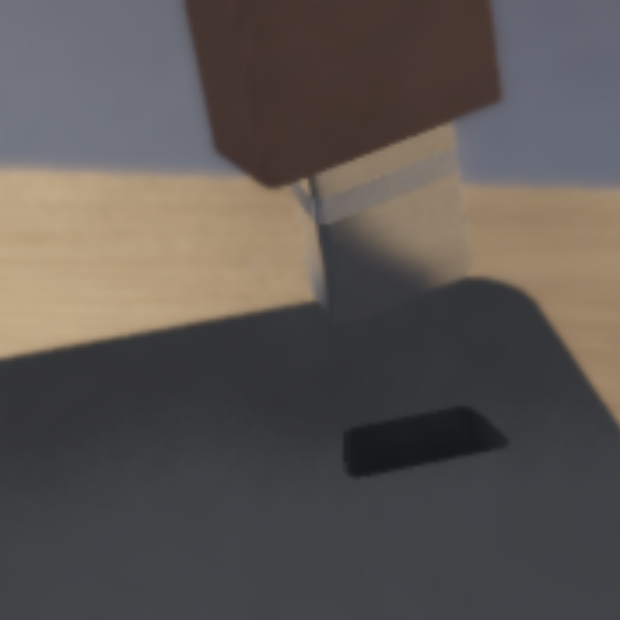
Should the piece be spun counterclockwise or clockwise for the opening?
Clockwise
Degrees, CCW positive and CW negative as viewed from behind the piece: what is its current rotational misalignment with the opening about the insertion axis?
16°
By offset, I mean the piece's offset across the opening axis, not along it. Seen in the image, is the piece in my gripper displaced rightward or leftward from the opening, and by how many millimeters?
Leftward, 1.2 mm
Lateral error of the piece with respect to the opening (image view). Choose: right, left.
Left
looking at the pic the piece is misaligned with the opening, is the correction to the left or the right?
to the right
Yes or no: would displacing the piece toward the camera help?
Yes
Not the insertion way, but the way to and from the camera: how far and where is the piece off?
4.8 mm too far from the camera
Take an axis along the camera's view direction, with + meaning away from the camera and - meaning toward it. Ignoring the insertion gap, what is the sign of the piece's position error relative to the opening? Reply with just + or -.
+
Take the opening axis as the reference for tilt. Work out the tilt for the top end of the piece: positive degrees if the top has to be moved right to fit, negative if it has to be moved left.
+3°
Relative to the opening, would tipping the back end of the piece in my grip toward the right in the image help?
Yes
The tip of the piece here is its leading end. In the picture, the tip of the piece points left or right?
right
